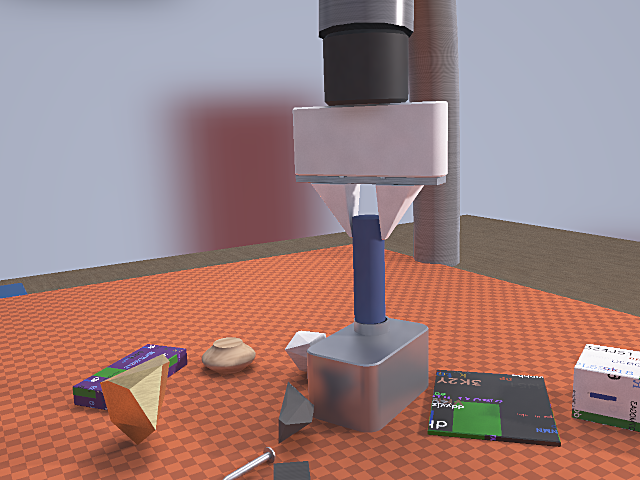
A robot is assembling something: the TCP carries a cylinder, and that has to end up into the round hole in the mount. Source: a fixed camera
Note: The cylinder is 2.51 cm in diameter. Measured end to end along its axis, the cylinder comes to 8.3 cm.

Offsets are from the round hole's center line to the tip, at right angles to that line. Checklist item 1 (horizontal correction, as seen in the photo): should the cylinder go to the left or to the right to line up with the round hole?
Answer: Right

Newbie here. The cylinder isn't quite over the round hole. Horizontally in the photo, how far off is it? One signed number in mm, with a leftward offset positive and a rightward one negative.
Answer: +1.5 mm

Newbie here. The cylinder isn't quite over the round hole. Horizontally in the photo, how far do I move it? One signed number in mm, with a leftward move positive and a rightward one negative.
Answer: -1.5 mm
